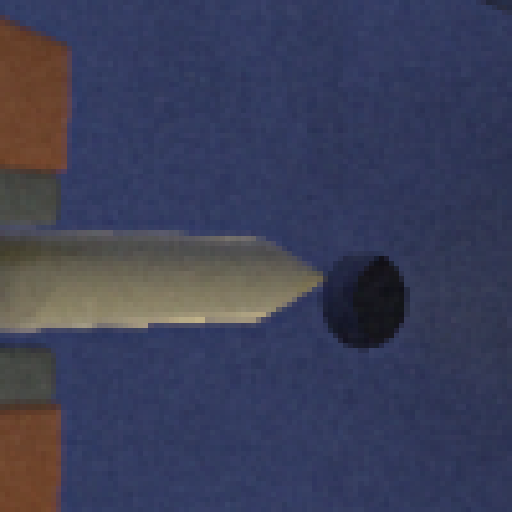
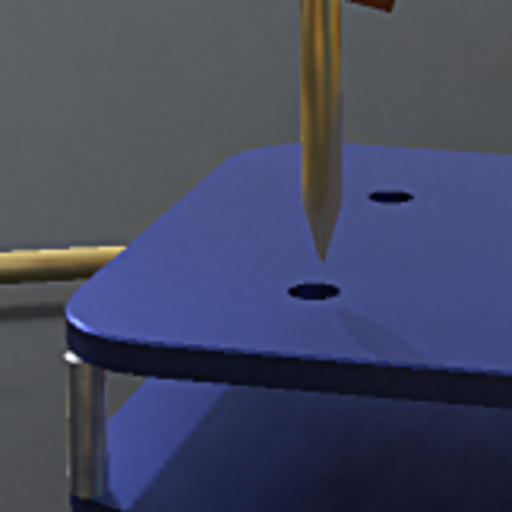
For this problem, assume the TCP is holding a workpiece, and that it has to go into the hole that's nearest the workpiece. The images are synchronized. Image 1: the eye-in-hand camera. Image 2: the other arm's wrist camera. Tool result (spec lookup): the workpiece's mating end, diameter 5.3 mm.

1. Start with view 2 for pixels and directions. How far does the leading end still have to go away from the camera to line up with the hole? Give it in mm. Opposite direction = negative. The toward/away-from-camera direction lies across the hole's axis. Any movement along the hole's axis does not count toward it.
1.4

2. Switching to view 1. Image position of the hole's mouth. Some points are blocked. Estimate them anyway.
(363, 300)

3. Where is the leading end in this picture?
(318, 277)

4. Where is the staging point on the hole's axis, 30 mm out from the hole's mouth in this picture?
(84, 295)

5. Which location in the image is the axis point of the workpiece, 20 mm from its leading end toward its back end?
(135, 278)

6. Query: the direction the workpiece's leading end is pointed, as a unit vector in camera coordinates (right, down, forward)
[0.32, -0.02, 0.95]

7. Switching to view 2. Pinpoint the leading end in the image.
(322, 260)

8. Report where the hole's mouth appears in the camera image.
(314, 291)

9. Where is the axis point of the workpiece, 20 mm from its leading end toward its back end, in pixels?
(321, 110)

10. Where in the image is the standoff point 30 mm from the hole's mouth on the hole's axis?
(314, 68)

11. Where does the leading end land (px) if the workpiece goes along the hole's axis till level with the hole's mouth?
(322, 294)

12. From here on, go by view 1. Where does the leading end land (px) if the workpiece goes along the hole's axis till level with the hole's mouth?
(354, 278)

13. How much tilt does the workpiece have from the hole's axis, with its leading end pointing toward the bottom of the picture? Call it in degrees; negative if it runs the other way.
-1
